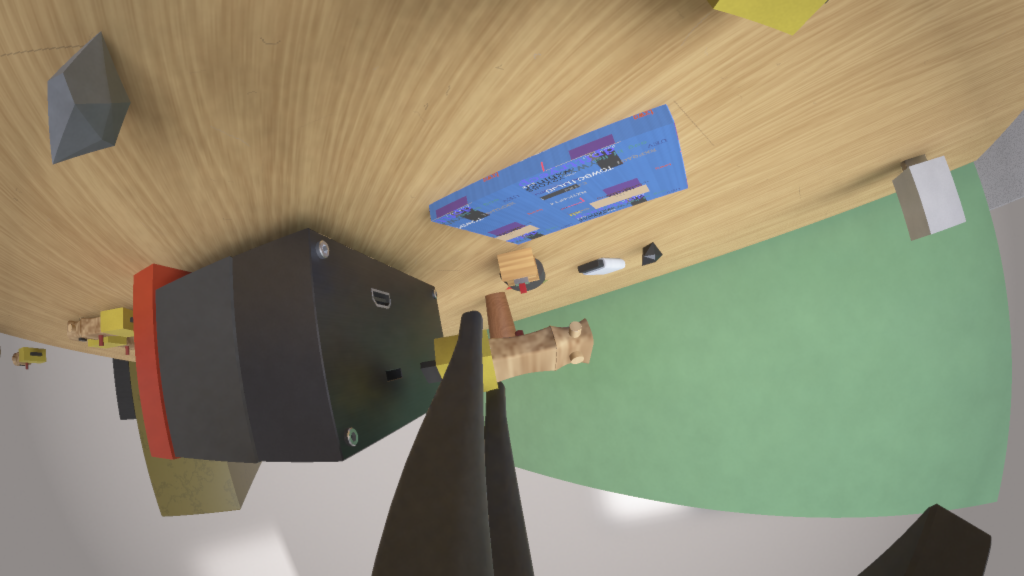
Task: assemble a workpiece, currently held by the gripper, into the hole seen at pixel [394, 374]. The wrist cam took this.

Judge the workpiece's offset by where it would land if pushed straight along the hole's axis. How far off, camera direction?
15.5 mm too far from the camera.

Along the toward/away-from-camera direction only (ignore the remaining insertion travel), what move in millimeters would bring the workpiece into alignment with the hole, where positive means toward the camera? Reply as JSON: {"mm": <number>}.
{"mm": 15.5}

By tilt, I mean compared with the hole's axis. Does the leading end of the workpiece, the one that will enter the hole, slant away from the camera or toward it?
toward

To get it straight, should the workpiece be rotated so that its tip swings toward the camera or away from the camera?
Away from the camera

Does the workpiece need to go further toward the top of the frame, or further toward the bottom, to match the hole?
Further toward the top
